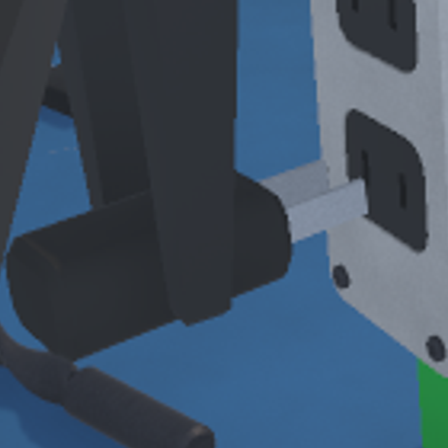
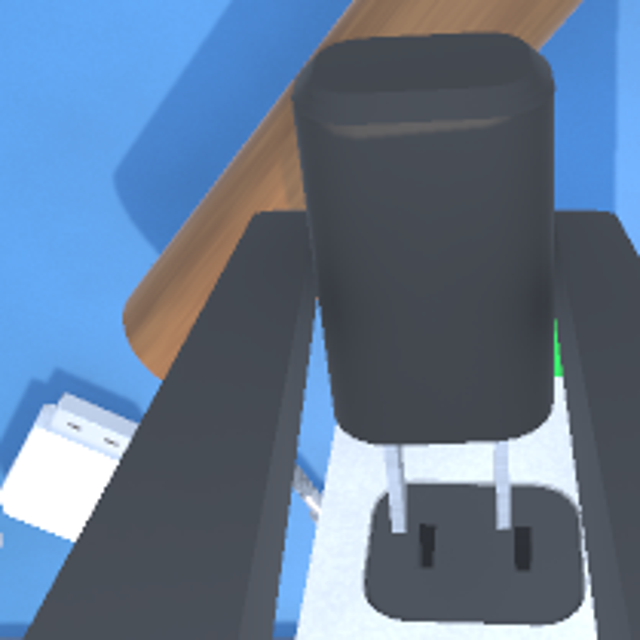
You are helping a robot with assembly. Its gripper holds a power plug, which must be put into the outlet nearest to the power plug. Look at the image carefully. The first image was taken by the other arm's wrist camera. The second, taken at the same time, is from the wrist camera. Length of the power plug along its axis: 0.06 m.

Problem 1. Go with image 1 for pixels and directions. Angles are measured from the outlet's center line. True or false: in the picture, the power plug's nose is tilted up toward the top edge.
True
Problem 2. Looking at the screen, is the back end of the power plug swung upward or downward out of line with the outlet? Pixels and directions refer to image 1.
downward
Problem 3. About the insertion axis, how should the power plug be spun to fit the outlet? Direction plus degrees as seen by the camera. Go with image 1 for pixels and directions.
CW 3°
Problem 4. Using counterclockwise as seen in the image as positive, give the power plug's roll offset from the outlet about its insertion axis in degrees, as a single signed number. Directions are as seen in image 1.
3
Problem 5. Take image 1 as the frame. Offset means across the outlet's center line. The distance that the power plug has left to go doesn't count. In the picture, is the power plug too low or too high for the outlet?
It's too high in the picture.
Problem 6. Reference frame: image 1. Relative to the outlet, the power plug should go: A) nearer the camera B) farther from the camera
B
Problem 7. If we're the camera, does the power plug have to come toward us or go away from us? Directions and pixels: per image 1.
away from us
